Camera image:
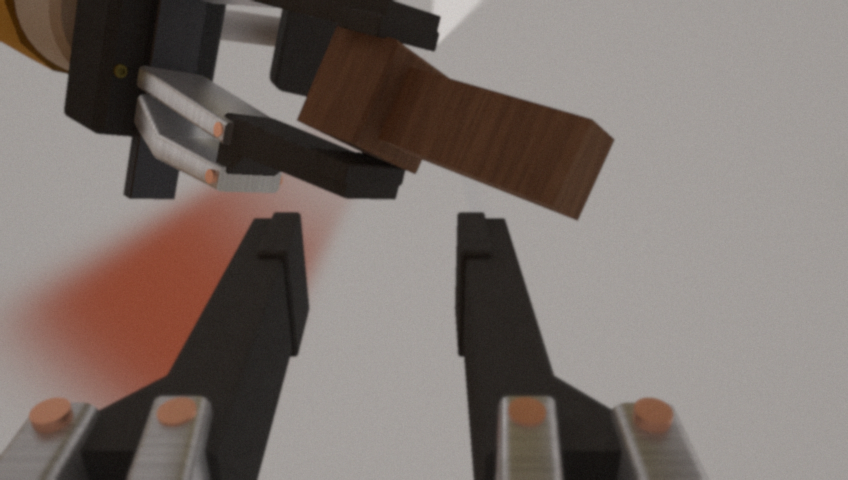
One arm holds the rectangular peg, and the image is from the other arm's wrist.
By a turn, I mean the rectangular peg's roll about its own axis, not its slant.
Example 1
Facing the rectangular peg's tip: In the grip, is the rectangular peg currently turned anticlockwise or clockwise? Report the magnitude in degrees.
Clockwise, 15 deg
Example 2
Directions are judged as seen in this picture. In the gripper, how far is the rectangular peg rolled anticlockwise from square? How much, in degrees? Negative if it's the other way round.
-15
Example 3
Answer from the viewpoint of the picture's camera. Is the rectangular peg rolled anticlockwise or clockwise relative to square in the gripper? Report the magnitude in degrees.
Clockwise, 15 deg
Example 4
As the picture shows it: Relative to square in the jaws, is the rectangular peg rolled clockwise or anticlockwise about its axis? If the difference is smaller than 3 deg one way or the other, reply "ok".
Clockwise
